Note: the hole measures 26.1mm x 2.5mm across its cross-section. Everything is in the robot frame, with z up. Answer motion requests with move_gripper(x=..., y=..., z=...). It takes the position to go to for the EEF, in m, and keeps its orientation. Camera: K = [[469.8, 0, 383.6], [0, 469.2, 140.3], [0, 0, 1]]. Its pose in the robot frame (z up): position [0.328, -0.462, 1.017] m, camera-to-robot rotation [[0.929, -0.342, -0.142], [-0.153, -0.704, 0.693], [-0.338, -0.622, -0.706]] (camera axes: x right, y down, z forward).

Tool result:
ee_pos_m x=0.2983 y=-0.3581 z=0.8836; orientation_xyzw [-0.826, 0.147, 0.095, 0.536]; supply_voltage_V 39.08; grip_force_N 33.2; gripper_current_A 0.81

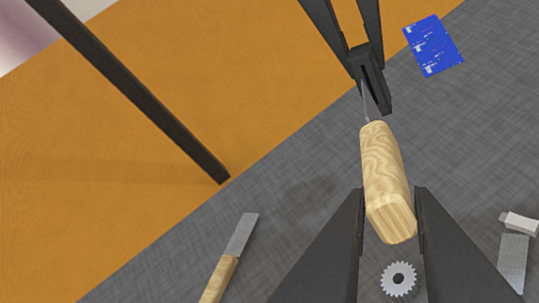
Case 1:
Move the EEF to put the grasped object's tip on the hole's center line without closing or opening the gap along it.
move_gripper(x=0.2983, y=-0.3566, z=0.8869)
